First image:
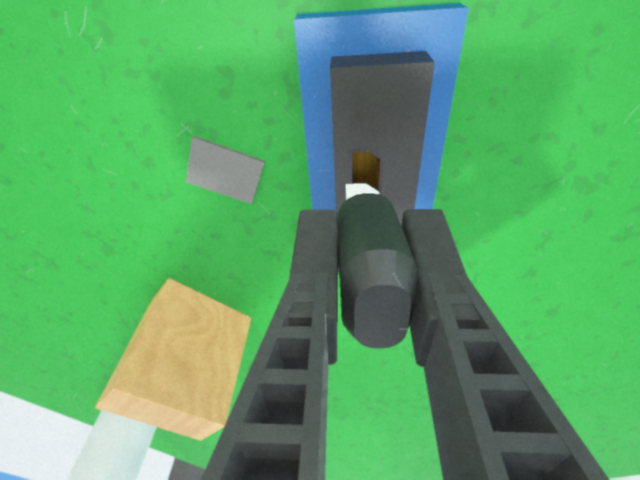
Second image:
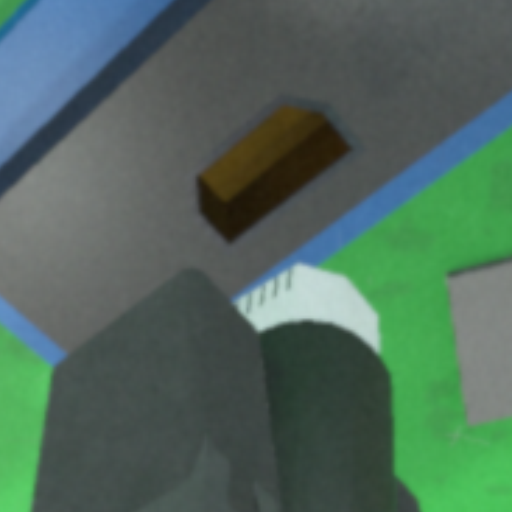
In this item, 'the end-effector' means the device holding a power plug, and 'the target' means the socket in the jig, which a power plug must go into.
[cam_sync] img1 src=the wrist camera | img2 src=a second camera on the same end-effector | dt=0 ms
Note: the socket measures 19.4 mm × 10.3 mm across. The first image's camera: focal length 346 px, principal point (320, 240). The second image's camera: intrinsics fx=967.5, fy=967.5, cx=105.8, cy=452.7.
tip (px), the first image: (361, 212)
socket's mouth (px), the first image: (365, 175)
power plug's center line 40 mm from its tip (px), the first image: (378, 299)
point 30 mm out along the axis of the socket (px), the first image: (370, 225)
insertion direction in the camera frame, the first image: [0.05, -0.65, 0.76]
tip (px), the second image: (273, 325)
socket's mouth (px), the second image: (264, 170)
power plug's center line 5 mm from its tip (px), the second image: (270, 355)
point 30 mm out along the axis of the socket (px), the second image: (286, 299)
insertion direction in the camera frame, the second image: [0.05, -0.65, 0.76]
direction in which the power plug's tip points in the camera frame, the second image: [0.19, -0.70, 0.69]
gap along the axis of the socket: 28 mm
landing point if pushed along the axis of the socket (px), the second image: (255, 204)
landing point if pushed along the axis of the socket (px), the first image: (358, 167)
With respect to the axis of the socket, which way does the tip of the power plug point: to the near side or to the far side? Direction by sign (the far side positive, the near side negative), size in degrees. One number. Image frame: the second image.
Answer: -2
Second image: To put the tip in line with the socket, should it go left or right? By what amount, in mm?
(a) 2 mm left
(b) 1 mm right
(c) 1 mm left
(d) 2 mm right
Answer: d
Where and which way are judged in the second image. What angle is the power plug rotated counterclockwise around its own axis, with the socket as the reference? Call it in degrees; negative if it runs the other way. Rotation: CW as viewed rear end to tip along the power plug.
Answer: -1
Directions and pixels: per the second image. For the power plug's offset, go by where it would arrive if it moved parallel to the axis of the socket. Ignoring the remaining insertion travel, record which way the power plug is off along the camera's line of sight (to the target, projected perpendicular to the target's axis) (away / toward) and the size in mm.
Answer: Away, 4 mm
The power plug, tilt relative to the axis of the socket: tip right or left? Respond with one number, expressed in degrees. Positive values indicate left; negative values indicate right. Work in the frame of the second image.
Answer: -9
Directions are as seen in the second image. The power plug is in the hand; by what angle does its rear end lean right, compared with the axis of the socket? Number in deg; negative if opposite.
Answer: -9
